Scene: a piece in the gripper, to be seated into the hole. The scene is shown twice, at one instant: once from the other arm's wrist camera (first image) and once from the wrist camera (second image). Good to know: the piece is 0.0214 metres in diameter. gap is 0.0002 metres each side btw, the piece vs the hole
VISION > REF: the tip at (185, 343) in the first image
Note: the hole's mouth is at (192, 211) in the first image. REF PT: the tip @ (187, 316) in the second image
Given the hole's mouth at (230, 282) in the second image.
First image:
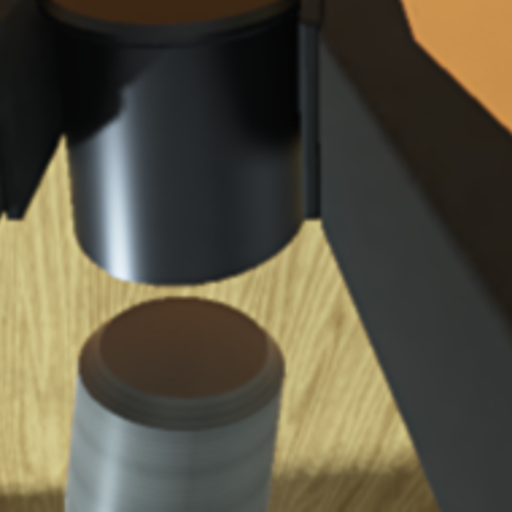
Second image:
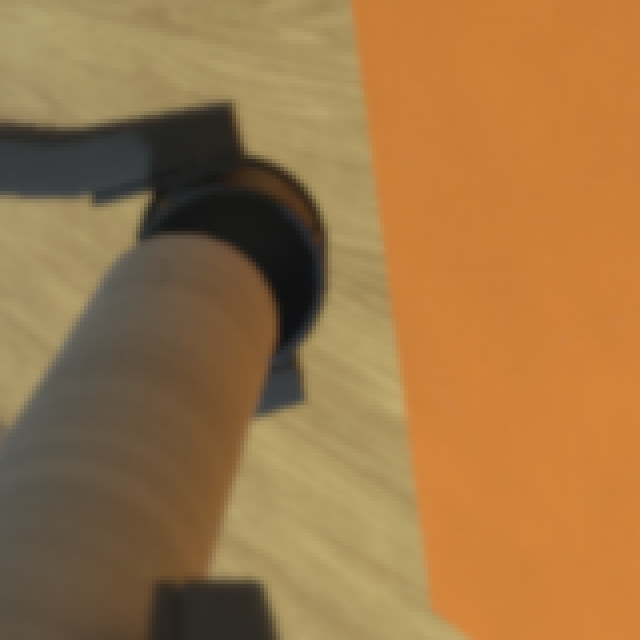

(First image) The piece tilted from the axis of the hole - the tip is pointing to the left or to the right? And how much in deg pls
Right, 9 deg

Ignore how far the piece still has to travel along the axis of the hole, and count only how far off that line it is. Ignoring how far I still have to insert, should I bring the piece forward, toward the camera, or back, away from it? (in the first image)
I should bring it back.

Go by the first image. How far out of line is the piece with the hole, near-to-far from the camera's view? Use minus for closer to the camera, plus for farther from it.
-5.2 mm

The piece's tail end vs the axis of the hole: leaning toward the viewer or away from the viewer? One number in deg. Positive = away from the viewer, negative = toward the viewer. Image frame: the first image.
-8

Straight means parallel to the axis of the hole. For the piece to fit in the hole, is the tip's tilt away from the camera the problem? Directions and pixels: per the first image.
Yes

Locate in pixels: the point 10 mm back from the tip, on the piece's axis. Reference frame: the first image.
(175, 429)

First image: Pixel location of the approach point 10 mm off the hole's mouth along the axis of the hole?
(196, 290)

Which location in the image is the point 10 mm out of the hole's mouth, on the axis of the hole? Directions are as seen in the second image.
(230, 296)

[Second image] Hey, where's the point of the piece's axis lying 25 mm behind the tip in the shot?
(150, 398)

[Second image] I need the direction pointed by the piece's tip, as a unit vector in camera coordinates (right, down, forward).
[0.13, -0.43, 0.89]

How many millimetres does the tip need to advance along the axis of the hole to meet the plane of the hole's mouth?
12.2 mm

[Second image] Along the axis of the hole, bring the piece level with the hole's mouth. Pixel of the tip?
(190, 297)

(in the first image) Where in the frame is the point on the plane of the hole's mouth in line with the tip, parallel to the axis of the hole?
(179, 244)
